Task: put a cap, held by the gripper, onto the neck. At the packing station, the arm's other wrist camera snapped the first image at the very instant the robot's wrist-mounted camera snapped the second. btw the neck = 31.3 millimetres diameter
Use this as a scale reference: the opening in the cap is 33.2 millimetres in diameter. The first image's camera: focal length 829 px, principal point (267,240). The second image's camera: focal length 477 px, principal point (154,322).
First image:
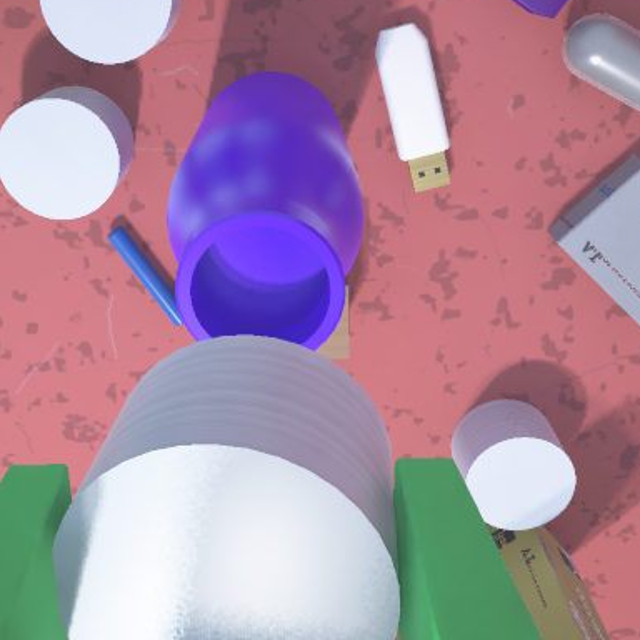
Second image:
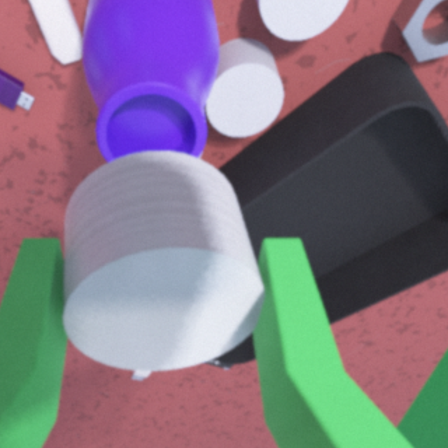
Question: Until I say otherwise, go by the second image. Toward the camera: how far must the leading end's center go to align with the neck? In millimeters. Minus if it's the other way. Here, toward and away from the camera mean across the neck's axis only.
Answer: -7

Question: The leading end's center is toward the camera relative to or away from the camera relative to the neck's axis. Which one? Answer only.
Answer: Toward

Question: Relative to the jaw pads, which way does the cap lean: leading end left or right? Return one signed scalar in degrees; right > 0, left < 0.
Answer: -6.4

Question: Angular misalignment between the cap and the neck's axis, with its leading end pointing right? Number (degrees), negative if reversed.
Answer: -5.3

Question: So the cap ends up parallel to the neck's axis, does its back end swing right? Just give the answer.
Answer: No

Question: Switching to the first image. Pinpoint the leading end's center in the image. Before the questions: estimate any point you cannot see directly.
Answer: (252,460)

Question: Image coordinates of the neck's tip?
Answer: (260,293)

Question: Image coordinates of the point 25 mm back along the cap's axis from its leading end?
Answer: (222,592)

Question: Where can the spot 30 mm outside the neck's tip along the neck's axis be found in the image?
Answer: (254,370)

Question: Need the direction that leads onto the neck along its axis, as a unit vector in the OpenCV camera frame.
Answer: [0.02, -0.32, 0.95]

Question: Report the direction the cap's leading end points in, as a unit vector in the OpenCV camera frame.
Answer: [0.11, -0.32, 0.94]

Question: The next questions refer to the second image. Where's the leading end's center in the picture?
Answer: (152,225)

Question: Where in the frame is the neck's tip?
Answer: (151,137)

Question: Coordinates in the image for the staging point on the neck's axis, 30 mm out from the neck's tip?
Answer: (151,208)

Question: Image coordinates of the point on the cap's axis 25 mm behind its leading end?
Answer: (164,316)

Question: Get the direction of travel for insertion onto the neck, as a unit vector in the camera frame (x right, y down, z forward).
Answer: [-0.01, -0.81, 0.59]

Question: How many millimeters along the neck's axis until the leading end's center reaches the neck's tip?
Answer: 43 mm

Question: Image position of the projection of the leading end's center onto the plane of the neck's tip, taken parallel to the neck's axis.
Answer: (151,116)

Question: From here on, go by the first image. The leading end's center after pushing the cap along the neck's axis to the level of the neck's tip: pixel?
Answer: (260,326)
